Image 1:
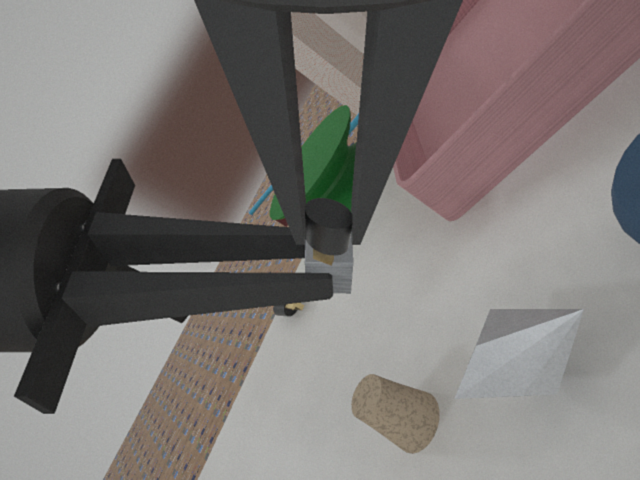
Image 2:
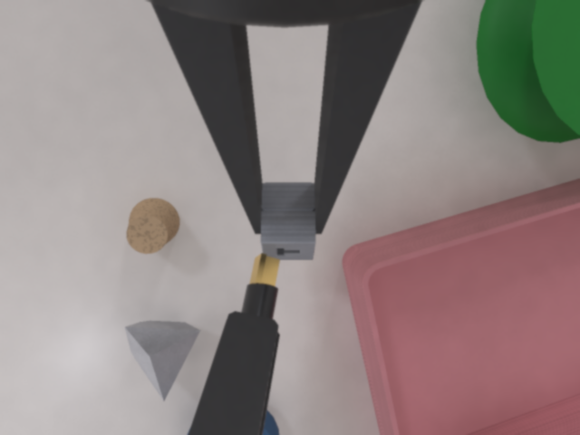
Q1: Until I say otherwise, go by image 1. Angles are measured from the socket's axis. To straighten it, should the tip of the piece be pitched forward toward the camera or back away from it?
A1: The tip should be pitched forward toward the camera.
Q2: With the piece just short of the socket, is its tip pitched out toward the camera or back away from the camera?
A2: Back away from the camera
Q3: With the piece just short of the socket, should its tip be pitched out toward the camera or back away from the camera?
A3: Out toward the camera
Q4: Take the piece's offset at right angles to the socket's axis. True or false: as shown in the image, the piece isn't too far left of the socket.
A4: False
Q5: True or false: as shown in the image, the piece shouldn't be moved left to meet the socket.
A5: True
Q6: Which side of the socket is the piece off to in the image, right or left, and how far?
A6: Left, 1.4 mm
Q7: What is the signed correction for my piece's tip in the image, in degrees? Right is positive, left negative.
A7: 2°
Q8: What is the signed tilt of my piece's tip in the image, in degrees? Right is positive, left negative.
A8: -2°
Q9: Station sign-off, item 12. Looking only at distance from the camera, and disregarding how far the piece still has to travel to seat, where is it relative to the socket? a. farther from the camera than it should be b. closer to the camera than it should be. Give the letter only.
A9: b
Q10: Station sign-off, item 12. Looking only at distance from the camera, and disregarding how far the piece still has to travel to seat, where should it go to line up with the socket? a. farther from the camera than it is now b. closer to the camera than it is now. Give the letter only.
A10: a
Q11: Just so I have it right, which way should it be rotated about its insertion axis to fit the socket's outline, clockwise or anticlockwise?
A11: Anticlockwise
